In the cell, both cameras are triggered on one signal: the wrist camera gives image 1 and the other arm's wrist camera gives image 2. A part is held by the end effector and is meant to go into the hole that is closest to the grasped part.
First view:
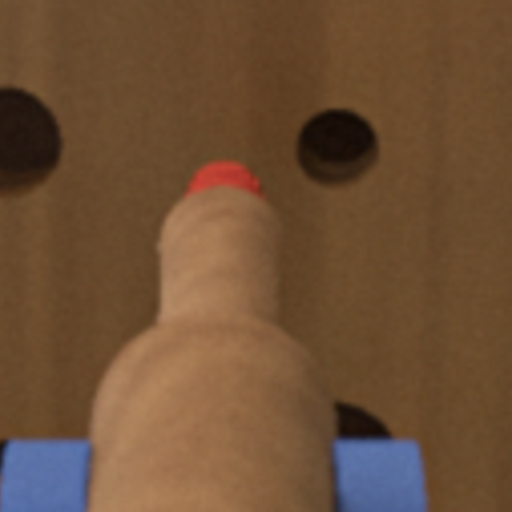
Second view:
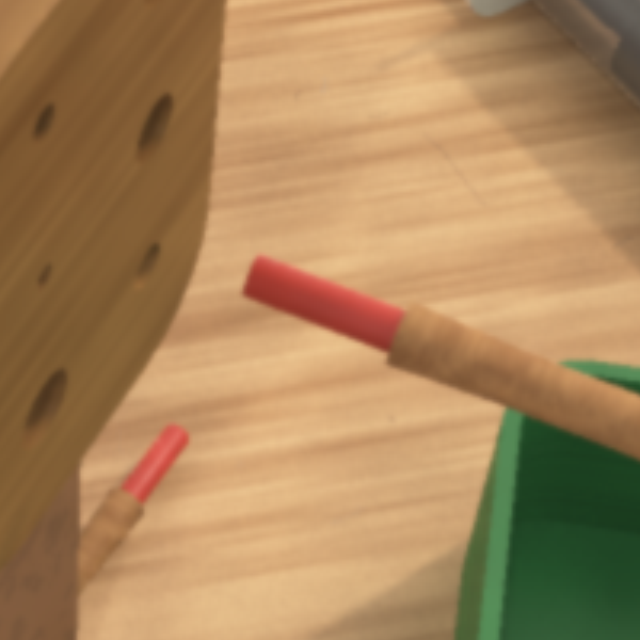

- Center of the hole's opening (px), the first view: (337, 148)
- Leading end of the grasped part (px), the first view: (224, 199)
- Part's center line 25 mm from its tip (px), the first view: (220, 286)
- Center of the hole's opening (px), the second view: (147, 266)
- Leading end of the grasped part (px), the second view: (251, 274)
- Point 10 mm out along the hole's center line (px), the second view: (239, 307)
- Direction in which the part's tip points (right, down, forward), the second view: [-0.90, -0.39, 0.22]
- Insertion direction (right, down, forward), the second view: [-0.85, -0.43, 0.29]
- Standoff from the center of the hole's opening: 11.0 mm
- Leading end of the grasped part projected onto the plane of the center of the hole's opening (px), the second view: (147, 228)
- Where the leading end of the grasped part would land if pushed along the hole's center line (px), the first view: (234, 153)
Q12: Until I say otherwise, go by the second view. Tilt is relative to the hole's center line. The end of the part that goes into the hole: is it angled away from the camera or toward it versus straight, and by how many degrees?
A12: Toward the camera, 4.8°
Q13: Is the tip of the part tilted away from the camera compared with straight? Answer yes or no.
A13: no
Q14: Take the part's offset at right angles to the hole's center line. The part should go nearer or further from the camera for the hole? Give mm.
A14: Further, 5.1 mm.
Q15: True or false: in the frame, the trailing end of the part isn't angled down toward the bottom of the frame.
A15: True
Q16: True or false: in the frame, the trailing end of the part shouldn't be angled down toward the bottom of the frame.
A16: False
